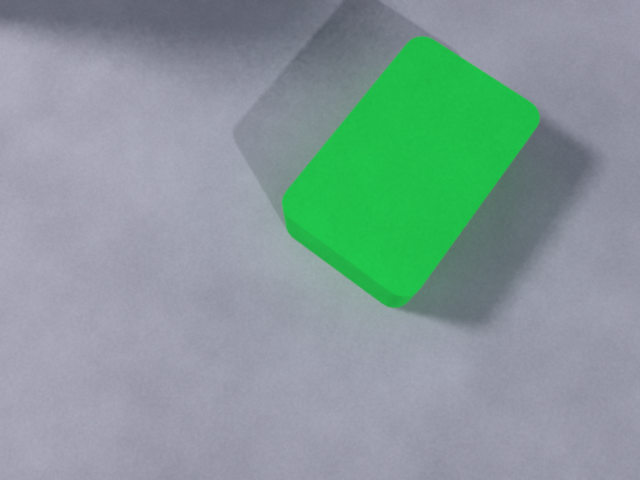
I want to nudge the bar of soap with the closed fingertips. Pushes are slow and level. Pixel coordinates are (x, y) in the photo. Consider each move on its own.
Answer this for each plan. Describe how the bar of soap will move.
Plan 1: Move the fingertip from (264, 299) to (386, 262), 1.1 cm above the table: It slides, and turns counterclockwise by about 10° (seen from above).
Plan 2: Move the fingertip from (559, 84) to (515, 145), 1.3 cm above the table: It slides, and turns clockwise by about 5° (seen from above).
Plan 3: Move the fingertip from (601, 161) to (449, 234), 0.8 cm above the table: It slides, and turns clockwise by about 10° (seen from above).
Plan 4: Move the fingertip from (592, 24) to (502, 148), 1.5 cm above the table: It slides, and turns clockwise by about 10° (seen from above).
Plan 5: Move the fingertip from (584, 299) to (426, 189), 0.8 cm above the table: It slides along with almost no turn.
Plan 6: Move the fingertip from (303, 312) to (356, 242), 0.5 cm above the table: It slides along with almost no turn.
